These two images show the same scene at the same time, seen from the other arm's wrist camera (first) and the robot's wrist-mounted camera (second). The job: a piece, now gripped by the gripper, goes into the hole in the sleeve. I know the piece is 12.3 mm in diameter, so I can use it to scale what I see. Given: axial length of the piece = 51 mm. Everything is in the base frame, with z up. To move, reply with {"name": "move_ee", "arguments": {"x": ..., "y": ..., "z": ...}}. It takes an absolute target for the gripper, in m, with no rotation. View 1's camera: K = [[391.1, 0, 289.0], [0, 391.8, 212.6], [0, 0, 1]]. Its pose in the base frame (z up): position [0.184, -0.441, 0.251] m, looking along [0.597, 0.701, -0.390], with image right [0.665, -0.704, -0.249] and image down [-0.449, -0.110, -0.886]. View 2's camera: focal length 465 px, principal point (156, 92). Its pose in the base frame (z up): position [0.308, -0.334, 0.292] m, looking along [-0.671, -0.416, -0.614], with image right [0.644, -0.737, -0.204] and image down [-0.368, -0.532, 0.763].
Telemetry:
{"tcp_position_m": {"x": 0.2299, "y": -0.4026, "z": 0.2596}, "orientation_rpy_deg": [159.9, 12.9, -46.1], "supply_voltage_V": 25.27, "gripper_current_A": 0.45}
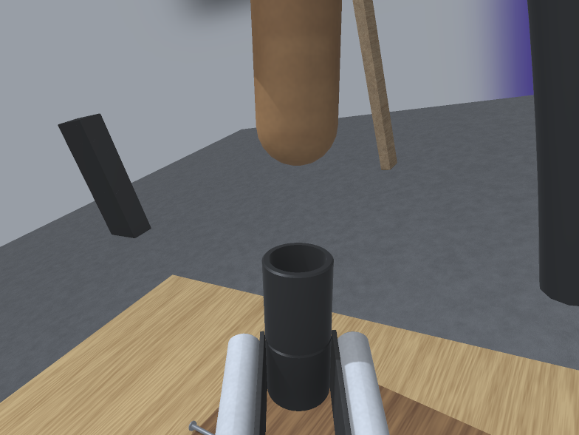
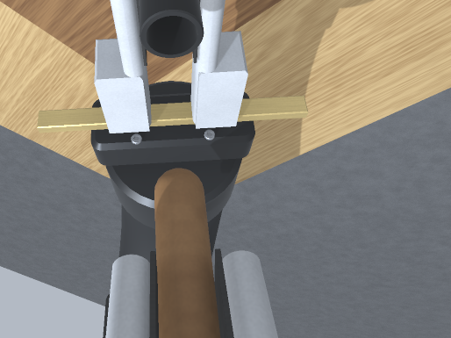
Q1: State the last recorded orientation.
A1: [159.9, 12.9, -46.1]

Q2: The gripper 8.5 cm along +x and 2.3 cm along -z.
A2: {"name": "move_ee", "arguments": {"x": 0.3149, "y": -0.4026, "z": 0.2366}}

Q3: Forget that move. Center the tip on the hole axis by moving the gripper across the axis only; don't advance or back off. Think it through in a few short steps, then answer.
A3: Now at {"x": 0.2299, "y": -0.4026, "z": 0.2596}
Move by {"x": 0.0155, "y": 0.0144, "z": -0.0008}
x: 0.2299 + 0.0155 = 0.2454
y: -0.4026 + 0.0144 = -0.3882
z: 0.2596 - 0.0008 = 0.2588
Final answer: {"name": "move_ee", "arguments": {"x": 0.2454, "y": -0.3882, "z": 0.2588}}
